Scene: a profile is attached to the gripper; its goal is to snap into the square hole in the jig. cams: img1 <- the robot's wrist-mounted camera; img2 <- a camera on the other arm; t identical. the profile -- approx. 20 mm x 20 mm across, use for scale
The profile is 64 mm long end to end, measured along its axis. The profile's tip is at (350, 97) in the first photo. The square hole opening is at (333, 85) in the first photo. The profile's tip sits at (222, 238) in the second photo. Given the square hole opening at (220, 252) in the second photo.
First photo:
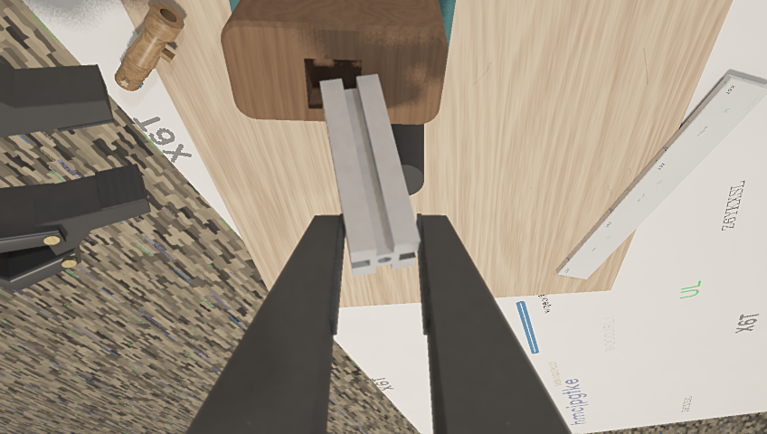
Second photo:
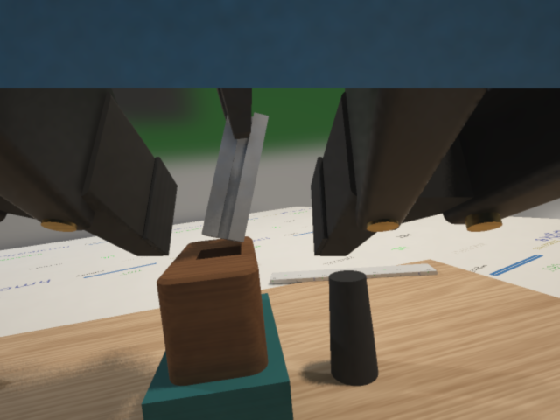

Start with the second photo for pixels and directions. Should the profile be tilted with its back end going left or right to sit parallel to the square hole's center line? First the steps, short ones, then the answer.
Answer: Tip at (222, 238)
50 mm back along its center line: (242, 144)
If it were straight, that would be at (211, 137)
The difference has a component of 31.1 px right
At about 2.0 px/mm, that's 31.1 / 2.0 = 15.6 mm
Its back end leans asin(15.6 / 50) = 18° that way, so its tip points left
=> Left
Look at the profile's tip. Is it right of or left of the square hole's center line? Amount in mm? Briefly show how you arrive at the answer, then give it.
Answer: Tip at (222, 238), square hole at (220, 252)
Gap along the axis ≈ 5.4 mm
Pushed straight in, it lands at (224, 249)
Its miss has a component of 4.4 px right
Scale that way ≈ 2.07 px/mm
Offset = 4.4 / 2.07 = 2.1 mm
=> 2.1 mm right
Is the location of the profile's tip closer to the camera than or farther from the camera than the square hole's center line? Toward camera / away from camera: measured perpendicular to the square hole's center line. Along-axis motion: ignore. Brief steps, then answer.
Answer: The second photo: tip at (222, 238), square hole at (220, 252)
The first photo: tip at (350, 97), square hole at (333, 85)
Let g be the gap along the axis, d the offset away from the second photo's camera, and s the offset to the right in the second photo
s ≈ 2.1 mm
In the second photo it looks 6.5 mm out along the axis: 0.98 g + 0.21 d = 6.5
In the first photo it looks 6.4 mm across the axis (right is positive): 0.97 d + 0.25 s = 6.4
Solving: g = 5.3 mm, d = 6.1 mm
=> Farther
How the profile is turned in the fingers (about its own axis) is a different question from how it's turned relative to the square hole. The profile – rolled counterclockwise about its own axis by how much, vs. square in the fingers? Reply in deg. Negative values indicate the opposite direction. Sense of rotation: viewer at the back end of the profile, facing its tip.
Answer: -2
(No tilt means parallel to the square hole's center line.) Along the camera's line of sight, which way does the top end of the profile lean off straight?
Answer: Away from the camera
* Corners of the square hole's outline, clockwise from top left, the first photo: (303, 58), (361, 60), (361, 110), (308, 108)
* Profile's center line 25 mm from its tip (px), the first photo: (362, 154)
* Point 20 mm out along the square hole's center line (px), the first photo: (329, 115)
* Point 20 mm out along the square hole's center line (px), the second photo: (215, 211)
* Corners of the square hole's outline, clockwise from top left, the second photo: (201, 250), (241, 245), (241, 254), (195, 259)
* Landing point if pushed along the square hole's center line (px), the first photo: (350, 90)
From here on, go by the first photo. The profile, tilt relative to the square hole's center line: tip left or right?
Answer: Left
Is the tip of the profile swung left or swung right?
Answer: It's swung left.
